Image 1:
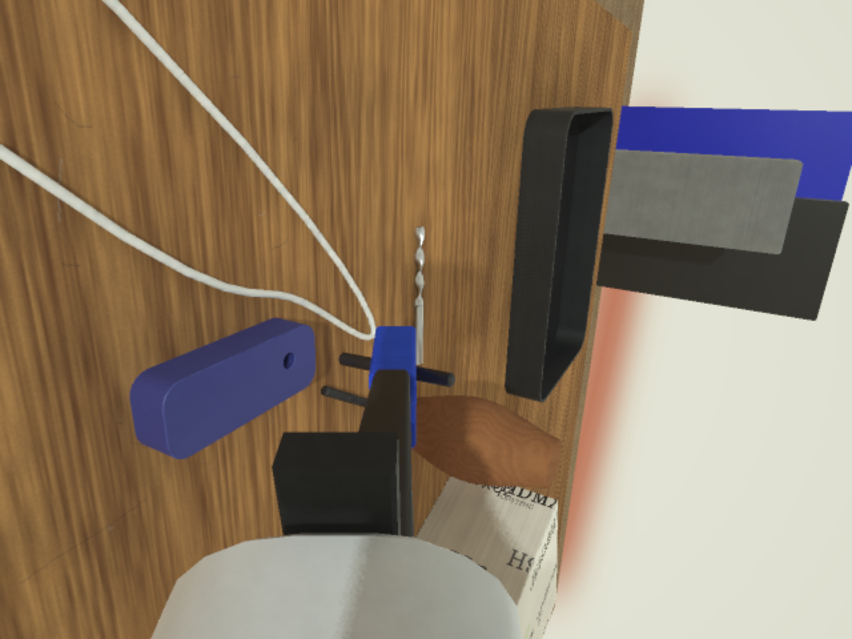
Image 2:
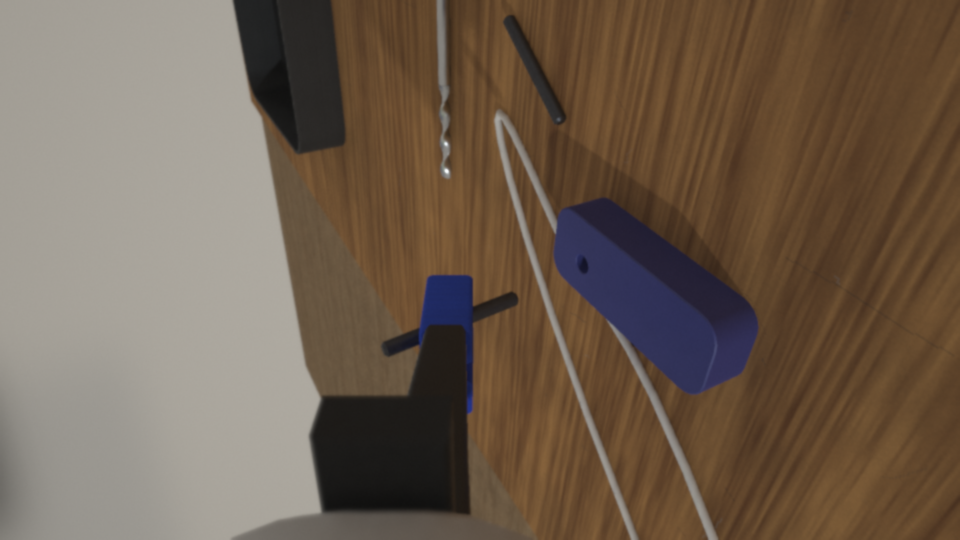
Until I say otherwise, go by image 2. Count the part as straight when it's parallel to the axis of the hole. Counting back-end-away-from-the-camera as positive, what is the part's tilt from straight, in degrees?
2 degrees
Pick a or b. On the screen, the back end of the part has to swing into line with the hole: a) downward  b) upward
b
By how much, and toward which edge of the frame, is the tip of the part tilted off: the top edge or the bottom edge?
3° toward the top edge
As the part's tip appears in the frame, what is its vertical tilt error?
Tip tilted up
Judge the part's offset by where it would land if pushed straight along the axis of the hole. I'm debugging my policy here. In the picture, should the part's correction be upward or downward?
Upward
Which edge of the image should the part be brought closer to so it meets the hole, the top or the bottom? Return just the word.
top
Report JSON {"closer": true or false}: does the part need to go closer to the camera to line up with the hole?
{"closer": true}
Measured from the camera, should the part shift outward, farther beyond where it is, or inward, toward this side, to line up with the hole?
Inward
